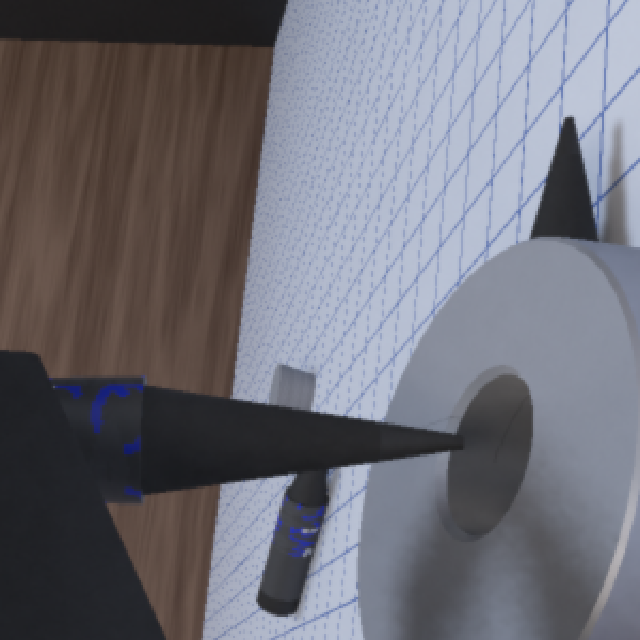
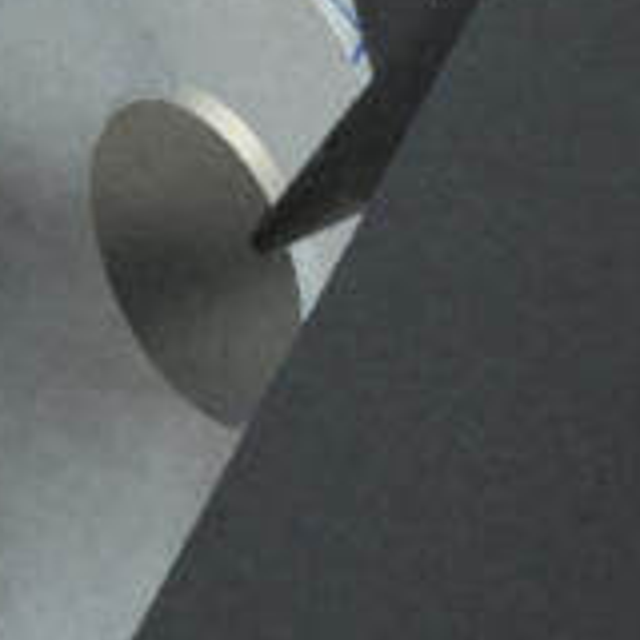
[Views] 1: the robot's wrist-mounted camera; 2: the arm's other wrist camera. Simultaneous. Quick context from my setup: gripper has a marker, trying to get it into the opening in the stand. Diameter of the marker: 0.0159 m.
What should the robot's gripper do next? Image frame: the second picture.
Swing the marker's back end 12° toward the bottom of the picture and 11° further from the camera, pivoting on its leading end. Move the marker 1 mm nearer to the camera. Then push it straight in.
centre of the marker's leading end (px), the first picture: [462, 442]
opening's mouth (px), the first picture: [480, 454]
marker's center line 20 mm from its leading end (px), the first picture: [269, 441]
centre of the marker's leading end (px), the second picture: [261, 243]
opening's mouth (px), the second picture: [212, 252]
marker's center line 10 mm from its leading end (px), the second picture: [376, 151]
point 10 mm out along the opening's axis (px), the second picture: [363, 188]
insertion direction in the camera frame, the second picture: [-0.83, 0.40, 0.39]
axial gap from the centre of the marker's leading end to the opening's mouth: 2 mm
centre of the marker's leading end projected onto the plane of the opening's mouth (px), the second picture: [226, 258]
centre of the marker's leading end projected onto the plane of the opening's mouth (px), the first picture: [485, 446]
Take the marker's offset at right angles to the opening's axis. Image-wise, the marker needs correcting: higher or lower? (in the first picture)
Lower
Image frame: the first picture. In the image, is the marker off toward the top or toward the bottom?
Top
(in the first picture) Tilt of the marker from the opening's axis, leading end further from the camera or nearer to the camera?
nearer
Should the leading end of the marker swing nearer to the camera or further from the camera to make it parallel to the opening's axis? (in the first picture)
further
